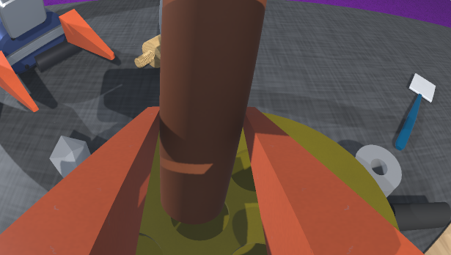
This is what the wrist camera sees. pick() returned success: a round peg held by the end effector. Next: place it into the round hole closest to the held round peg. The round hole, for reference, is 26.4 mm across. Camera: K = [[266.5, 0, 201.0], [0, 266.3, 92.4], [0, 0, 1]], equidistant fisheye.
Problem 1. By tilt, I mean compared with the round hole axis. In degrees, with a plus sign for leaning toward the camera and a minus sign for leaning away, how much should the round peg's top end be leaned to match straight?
+11°
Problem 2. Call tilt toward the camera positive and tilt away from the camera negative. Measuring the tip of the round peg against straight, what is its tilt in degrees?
+11°
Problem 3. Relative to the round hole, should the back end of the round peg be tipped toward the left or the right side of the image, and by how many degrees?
Toward the left side, 6 degrees
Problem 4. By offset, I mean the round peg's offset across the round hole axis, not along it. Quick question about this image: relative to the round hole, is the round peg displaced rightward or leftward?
It's displaced leftward.
